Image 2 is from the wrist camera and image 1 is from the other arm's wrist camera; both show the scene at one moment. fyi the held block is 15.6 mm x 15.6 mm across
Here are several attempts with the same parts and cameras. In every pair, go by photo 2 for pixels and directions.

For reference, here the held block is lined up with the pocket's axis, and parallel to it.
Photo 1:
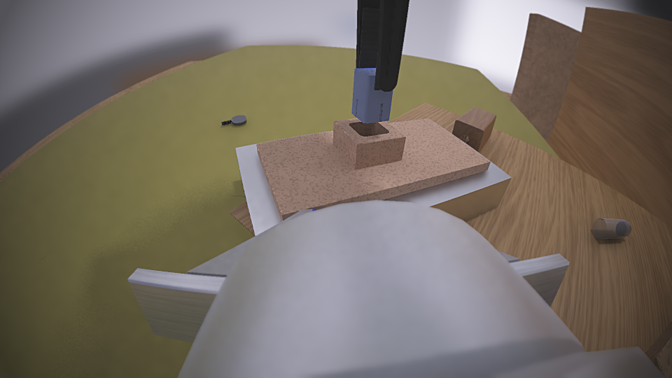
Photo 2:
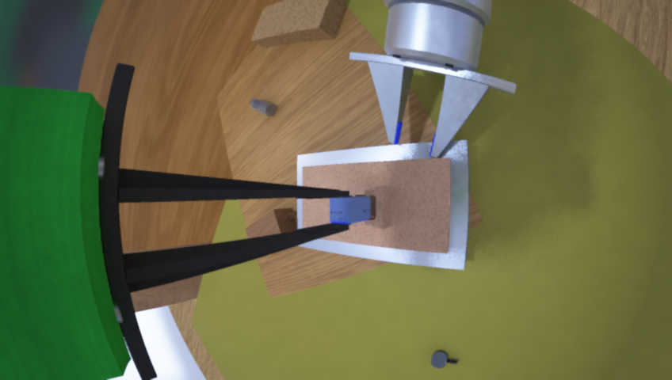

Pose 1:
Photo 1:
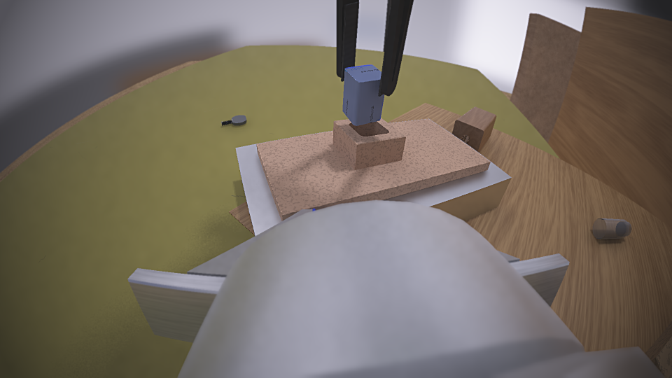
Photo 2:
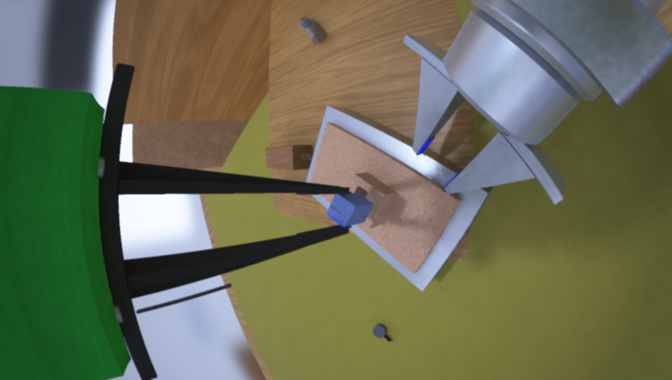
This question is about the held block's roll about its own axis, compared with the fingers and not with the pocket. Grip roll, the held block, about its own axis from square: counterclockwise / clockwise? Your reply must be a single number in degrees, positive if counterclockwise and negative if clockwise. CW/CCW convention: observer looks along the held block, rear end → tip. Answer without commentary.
-30

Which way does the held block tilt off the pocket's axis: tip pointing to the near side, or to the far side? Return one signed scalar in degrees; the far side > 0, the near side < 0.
13

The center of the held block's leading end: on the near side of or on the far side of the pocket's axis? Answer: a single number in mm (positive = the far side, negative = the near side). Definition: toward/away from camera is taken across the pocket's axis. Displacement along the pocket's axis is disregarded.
-3.7
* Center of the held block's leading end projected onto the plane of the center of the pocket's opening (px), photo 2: (367, 205)
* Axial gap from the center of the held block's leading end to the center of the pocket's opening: 8.2 mm

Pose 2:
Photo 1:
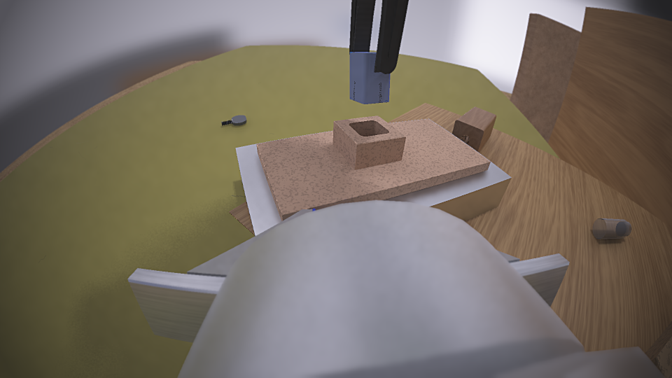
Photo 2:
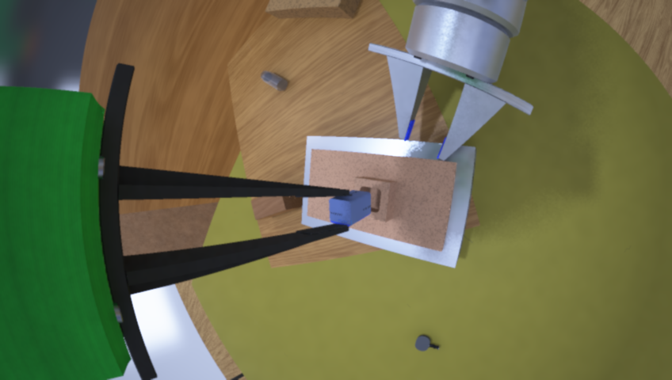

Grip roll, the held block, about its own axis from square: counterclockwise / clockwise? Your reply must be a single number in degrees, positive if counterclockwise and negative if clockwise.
-6

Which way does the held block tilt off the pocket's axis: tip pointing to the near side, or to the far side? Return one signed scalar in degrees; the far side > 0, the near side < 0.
-3

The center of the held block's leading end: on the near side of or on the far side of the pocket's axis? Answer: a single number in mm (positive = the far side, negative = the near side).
-1.6
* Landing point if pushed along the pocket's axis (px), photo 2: (371, 199)
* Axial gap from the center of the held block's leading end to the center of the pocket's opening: 16.1 mm
